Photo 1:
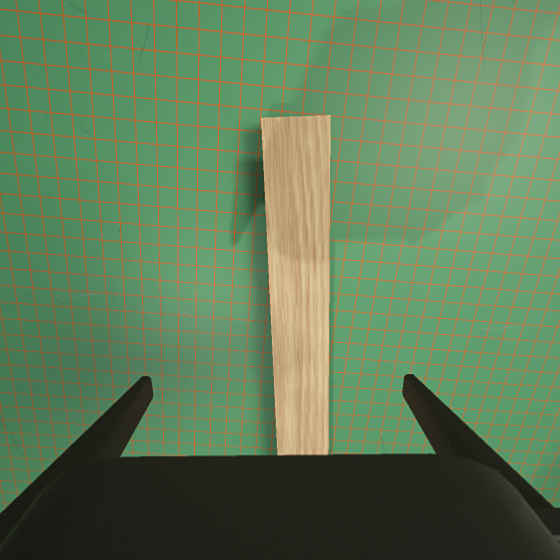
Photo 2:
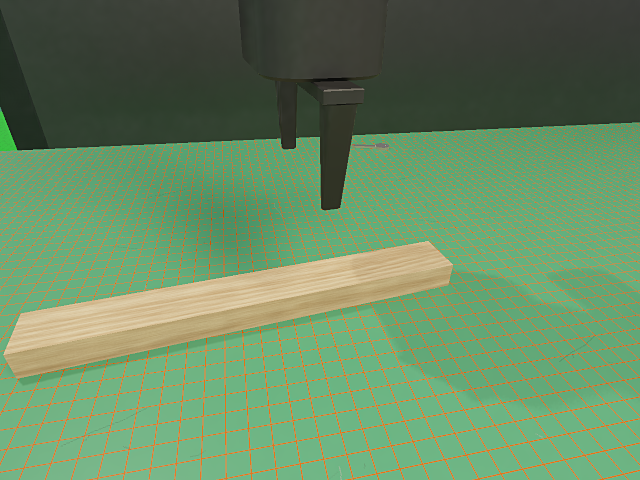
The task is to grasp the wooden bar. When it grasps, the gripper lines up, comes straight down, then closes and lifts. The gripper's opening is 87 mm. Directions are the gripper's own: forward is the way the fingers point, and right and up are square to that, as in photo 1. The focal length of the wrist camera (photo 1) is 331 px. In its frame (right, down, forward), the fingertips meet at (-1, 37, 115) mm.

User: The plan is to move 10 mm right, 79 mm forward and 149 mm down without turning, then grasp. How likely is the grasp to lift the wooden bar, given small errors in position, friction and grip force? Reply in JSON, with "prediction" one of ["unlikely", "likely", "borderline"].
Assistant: {"prediction": "likely"}

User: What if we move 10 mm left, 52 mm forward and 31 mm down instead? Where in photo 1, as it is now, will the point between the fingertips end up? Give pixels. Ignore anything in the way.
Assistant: (259, 377)

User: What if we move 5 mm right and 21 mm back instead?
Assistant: (295, 430)

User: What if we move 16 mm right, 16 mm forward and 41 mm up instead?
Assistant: (322, 259)

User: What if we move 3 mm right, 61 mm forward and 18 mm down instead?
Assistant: (282, 345)

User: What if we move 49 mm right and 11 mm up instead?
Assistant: (423, 356)

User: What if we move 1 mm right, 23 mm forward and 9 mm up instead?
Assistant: (279, 331)

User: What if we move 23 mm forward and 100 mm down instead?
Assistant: (279, 530)

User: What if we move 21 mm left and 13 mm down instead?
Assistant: (220, 418)
